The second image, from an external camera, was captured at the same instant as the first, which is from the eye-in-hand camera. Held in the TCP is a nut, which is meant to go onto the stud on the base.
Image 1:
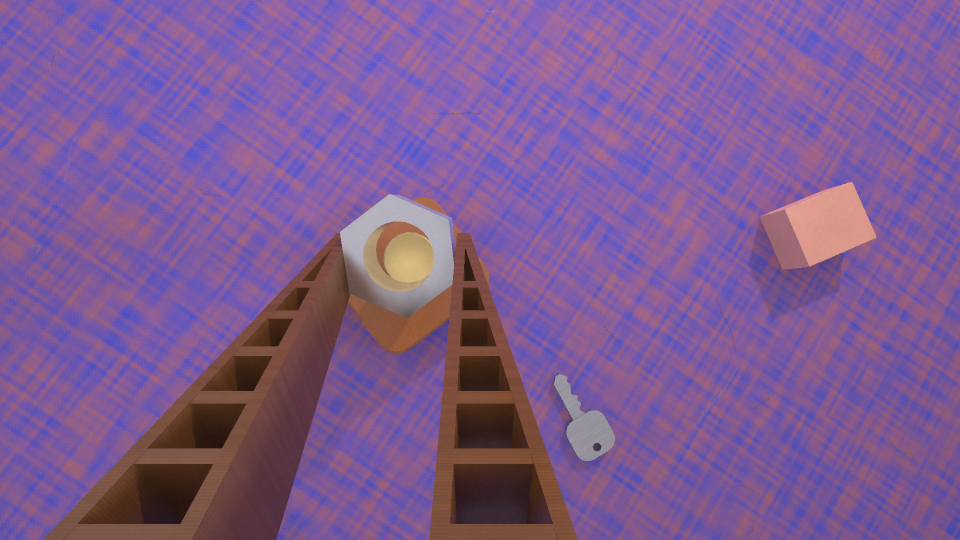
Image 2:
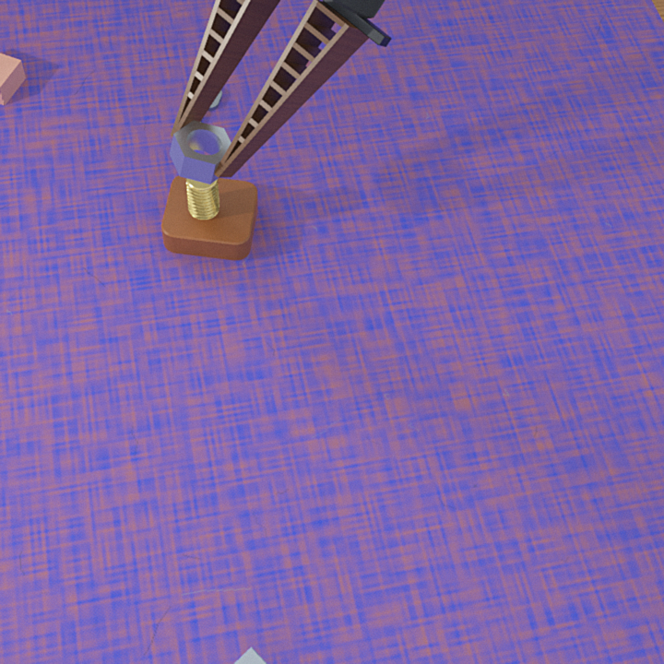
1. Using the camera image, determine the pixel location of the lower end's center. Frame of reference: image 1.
[407, 251]

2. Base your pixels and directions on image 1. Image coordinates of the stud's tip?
[410, 258]

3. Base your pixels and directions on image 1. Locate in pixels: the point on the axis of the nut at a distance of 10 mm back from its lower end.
[402, 254]

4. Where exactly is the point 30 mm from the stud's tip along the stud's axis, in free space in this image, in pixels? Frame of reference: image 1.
[403, 248]

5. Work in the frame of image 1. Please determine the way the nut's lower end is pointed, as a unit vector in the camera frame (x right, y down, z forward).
[0.00, -0.14, 0.99]

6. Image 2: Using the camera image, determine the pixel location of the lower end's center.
[199, 162]

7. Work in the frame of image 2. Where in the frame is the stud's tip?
[201, 177]

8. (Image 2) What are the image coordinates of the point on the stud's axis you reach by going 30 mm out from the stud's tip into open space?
[199, 144]

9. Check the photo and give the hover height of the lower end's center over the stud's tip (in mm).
14.4

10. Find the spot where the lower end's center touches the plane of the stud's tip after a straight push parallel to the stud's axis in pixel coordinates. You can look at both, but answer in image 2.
[200, 177]

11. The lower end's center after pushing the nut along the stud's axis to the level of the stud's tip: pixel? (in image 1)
[410, 255]

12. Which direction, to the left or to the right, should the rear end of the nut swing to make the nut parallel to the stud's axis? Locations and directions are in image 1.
Right

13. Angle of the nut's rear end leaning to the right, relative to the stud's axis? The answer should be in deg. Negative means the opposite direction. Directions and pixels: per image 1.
-5

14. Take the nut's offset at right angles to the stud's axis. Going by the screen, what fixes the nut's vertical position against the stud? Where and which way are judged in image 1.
Bring it lower

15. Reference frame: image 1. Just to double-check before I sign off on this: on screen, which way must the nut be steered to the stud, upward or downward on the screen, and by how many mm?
Downward, 1.0 mm

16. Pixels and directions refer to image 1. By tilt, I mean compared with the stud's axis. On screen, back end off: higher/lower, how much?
Lower, 13°

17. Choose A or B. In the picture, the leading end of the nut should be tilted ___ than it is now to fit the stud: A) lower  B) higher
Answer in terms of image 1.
A

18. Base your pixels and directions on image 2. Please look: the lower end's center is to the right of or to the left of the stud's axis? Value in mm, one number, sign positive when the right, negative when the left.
-0.8
